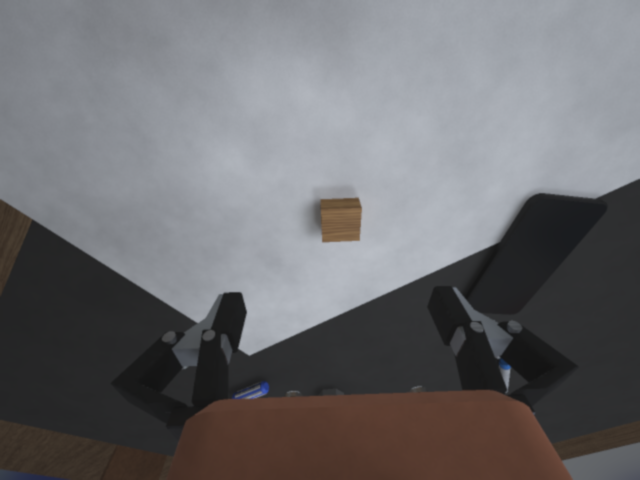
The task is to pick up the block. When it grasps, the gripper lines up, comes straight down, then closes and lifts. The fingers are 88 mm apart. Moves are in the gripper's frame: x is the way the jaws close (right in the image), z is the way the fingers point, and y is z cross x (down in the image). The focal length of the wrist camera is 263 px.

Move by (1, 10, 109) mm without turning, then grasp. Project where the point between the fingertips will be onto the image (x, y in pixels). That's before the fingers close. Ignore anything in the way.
(327, 207)

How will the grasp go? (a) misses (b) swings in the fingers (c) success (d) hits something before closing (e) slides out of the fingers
c
